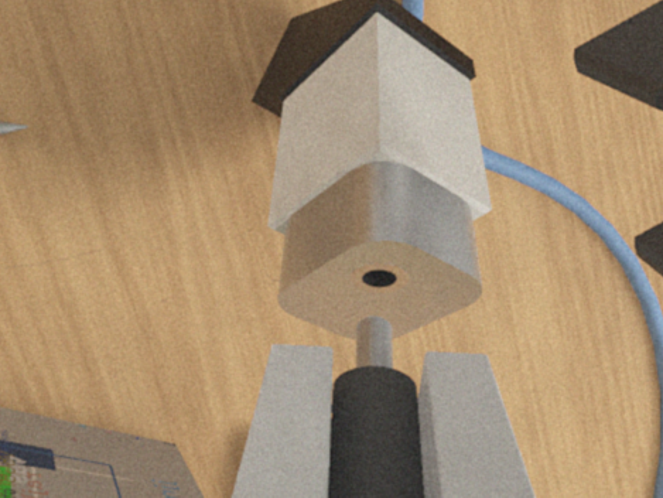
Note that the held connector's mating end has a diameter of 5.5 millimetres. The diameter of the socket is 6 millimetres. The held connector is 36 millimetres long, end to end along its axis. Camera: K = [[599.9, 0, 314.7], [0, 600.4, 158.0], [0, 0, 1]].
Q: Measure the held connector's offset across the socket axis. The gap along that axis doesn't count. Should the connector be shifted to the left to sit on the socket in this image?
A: No
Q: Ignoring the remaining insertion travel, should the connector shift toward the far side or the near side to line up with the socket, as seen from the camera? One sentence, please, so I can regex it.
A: It should shift toward the far side.
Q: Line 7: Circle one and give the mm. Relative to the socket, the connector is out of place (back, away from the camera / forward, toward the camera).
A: Forward, toward the camera, 2.3 mm
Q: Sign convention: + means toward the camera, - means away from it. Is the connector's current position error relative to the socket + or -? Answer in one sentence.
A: The error is +.
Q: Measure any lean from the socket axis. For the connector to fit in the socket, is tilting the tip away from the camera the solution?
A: No
